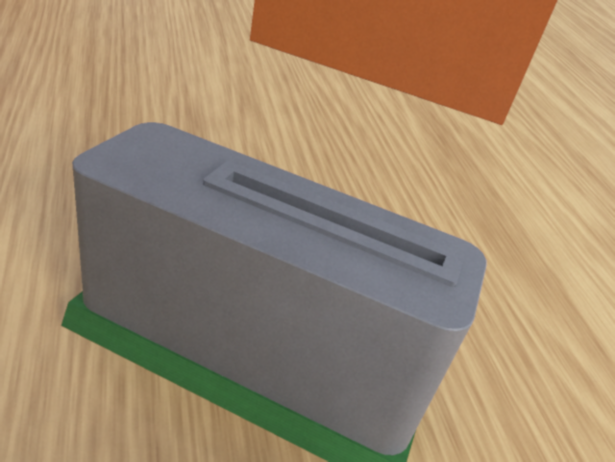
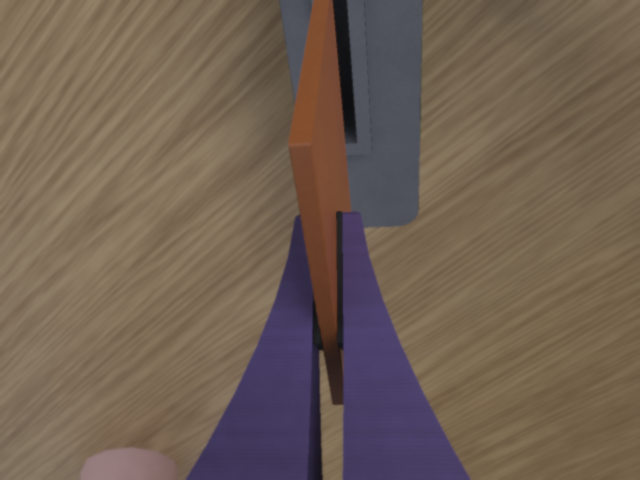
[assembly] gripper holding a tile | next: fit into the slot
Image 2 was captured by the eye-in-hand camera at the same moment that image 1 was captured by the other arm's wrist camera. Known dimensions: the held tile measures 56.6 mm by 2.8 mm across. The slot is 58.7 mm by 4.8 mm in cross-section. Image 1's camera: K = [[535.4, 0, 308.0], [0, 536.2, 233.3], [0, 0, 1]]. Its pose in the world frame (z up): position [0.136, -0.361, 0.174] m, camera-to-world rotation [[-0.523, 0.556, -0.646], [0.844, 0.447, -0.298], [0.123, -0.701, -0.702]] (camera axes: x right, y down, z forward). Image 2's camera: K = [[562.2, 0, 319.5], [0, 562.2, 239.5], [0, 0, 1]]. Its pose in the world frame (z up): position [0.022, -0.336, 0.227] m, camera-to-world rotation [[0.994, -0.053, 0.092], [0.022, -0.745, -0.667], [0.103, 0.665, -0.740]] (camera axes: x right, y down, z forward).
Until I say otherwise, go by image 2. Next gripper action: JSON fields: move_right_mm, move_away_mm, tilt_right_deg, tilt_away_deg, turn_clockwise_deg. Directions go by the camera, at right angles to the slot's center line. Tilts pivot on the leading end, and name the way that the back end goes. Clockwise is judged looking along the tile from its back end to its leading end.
{"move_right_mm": 0.1, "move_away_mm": 0.7, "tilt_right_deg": 0, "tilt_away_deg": 0, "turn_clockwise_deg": 0}
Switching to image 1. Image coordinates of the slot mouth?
[331, 216]
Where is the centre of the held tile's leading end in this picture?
[371, 79]
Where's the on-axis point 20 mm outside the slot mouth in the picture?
[350, 144]
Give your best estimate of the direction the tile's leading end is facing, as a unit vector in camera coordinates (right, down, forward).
[-0.19, 0.79, 0.58]
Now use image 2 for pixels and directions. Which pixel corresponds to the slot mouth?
[341, 50]
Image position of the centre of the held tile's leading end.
[336, 118]
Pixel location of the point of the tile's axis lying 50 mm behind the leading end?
[325, 287]
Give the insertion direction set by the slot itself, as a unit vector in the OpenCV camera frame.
[0.06, -0.68, 0.73]
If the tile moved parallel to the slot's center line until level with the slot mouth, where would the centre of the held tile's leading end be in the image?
[341, 47]
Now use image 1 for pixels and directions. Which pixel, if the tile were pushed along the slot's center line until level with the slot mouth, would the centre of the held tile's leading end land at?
[334, 217]
